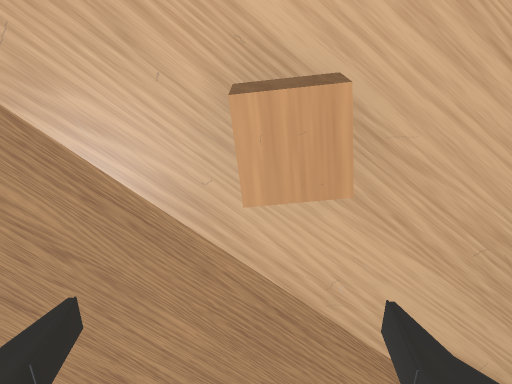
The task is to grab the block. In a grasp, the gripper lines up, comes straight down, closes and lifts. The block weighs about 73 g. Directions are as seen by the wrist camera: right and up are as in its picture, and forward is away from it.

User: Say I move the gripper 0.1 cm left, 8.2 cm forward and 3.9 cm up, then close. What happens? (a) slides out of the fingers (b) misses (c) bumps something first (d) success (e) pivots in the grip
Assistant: c

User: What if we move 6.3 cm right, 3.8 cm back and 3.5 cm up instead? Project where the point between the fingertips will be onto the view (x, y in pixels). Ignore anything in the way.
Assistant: (456, 228)

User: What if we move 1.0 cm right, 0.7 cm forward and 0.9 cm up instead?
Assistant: (259, 285)

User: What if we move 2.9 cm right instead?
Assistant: (311, 314)

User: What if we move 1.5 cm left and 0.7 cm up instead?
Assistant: (188, 294)

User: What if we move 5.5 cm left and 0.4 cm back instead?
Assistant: (73, 317)

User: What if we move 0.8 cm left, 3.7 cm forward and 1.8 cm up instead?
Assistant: (219, 250)

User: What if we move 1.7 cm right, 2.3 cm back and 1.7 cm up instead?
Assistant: (282, 282)

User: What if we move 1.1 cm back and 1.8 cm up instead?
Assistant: (229, 271)
